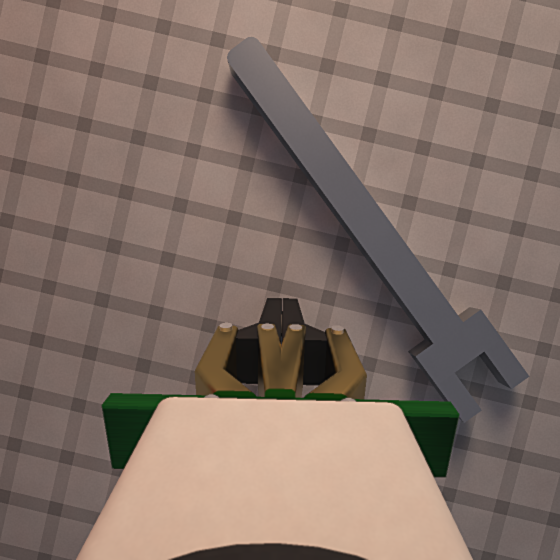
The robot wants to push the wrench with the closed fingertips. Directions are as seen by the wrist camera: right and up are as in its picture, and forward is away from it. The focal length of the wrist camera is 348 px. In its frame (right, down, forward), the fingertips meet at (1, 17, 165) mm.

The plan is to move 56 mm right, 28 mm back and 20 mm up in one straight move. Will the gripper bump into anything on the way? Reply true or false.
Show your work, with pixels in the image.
Path of the gripper's tip: (281, 316) to (424, 273)
Height above the table: 5 mm to 31 mm
Nothing is in the way.
Answer: false
